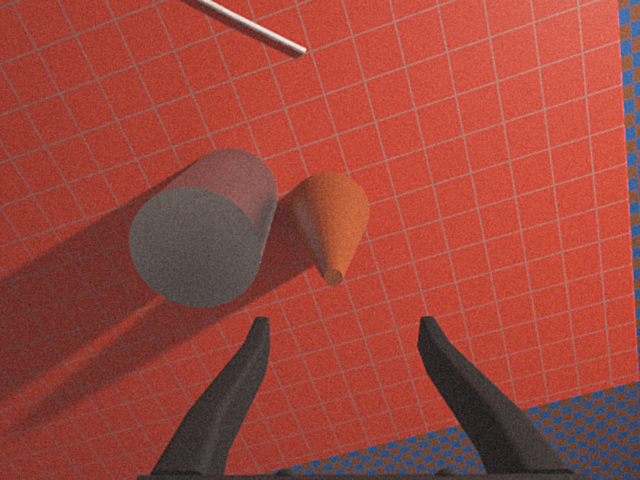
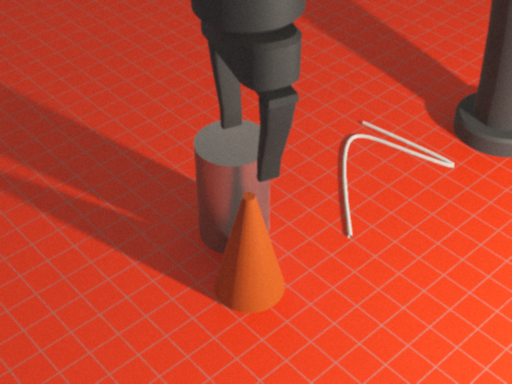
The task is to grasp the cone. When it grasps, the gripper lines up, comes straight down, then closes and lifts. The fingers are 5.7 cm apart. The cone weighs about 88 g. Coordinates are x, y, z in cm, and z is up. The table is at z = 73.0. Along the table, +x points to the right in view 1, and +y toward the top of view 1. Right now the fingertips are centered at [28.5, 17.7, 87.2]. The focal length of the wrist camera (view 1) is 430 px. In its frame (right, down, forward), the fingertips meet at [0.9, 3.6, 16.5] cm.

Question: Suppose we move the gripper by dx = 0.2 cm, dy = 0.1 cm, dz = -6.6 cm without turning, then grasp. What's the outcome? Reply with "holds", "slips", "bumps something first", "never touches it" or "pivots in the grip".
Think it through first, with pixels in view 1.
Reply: Open fingertips: [286, 259] and [394, 259]
Their height above the table: 7.6 cm
Way in: clear.
The fingers overlap it by 2.1 cm from their tips.
Width at the pads: 1.9 cm
Once gripped, the pads press on it about 15° from head-on.
Weight: about 88 g
Center of mass: [329, 227], 0.0 cm horizontally from the middle of where it's gripped
The pads can hold that.
Answer: holds

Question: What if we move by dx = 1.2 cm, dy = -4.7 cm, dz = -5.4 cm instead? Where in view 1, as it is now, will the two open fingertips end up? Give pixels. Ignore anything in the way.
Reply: [305, 348] and [410, 348]

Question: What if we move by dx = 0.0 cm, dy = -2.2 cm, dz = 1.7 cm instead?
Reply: [267, 410] and [423, 409]
